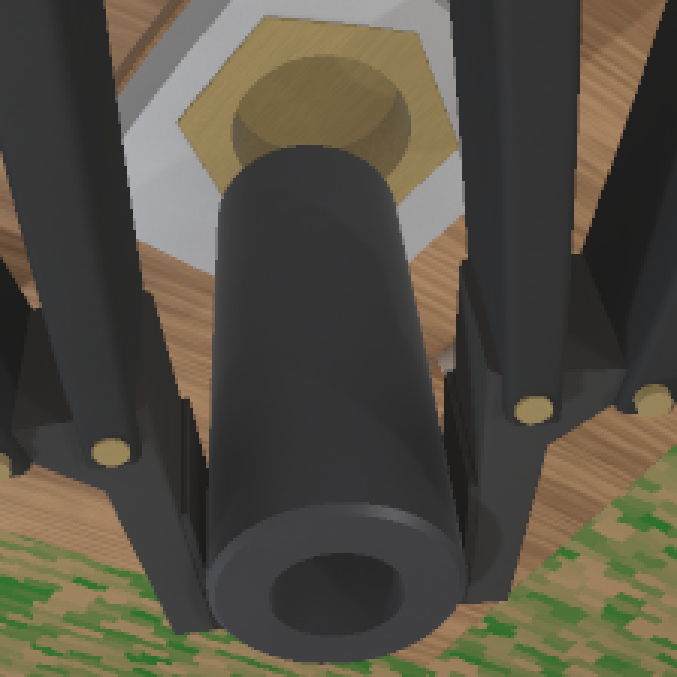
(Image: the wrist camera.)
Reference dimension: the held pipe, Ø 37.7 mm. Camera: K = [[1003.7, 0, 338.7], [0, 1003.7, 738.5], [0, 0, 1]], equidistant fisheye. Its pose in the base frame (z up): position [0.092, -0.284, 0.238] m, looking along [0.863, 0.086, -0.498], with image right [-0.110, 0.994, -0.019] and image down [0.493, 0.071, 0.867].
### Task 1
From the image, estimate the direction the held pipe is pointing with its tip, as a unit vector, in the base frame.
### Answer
[-0.01, -0.09, -1.00]
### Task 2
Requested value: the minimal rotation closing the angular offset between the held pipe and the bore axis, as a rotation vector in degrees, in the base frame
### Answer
[-2, 4, 0]
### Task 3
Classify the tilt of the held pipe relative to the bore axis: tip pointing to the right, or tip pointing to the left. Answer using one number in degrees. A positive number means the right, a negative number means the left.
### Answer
1
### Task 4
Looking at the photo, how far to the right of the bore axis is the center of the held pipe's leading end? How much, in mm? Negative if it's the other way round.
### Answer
-5.6
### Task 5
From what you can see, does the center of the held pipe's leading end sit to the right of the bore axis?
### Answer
No
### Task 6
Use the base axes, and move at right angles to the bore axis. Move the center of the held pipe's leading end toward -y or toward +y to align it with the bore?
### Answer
+y
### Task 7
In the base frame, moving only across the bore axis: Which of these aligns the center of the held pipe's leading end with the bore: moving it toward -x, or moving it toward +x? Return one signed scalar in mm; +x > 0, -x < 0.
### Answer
-7.0
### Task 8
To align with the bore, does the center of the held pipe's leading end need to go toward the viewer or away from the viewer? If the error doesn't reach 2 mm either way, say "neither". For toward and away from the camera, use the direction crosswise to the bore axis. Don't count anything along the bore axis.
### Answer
Toward
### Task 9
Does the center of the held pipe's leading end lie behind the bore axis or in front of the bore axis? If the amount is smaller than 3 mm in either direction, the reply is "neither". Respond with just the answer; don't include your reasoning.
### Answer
Behind
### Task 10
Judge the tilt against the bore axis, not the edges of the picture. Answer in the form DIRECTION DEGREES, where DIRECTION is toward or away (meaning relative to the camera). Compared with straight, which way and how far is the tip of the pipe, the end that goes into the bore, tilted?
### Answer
away 4
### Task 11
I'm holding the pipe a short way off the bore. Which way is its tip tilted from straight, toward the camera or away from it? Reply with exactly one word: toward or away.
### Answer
away
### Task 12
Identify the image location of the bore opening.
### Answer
[321, 132]
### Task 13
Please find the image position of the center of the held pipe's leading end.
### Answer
[307, 221]
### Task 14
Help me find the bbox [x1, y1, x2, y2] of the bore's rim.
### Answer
[231, 56, 410, 202]
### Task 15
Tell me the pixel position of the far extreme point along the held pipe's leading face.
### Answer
[316, 290]
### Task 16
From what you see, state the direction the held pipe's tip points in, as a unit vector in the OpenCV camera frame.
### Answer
[-0.06, -0.87, 0.48]
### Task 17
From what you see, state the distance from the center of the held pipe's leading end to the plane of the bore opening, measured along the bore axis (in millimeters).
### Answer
27.0 mm
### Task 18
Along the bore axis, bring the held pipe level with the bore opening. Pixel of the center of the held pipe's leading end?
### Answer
[299, 156]
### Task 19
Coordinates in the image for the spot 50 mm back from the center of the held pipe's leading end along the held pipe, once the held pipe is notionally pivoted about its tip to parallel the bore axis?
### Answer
[325, 381]
